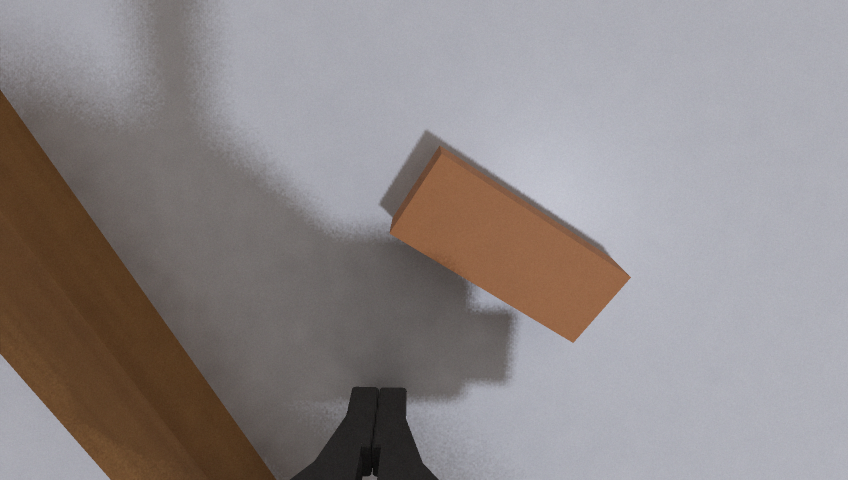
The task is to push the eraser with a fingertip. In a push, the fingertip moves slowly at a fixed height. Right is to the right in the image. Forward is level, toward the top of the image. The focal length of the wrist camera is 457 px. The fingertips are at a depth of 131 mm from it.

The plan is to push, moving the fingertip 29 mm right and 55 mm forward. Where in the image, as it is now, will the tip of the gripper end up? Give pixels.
[489, 219]

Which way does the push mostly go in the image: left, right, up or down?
up

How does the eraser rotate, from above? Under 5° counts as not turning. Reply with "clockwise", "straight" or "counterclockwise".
clockwise

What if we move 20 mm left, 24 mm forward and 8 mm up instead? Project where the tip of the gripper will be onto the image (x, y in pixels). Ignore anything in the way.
[295, 343]
